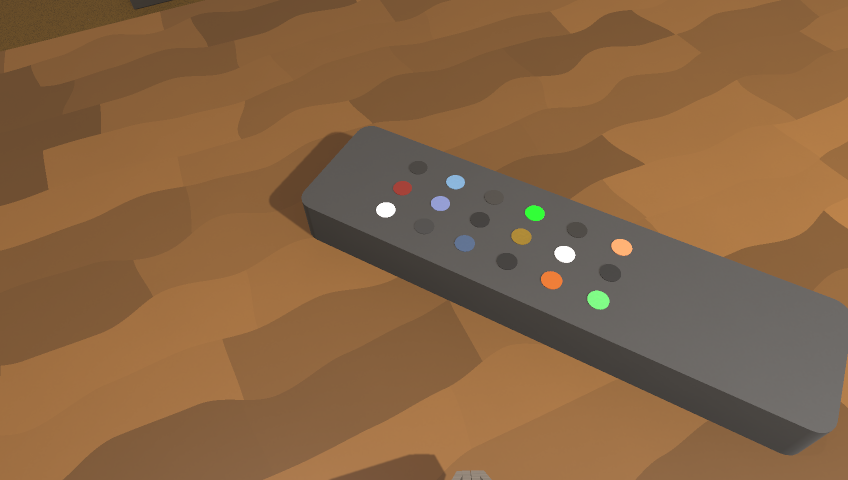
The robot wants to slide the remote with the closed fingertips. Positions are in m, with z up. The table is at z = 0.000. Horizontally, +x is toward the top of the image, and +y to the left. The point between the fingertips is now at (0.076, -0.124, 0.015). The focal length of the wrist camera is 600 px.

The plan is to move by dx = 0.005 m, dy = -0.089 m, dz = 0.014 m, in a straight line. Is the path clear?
Yes.

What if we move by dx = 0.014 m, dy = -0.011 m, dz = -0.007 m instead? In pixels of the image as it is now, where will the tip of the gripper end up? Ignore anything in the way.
(503, 437)

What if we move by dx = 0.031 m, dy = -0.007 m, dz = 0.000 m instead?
(487, 375)
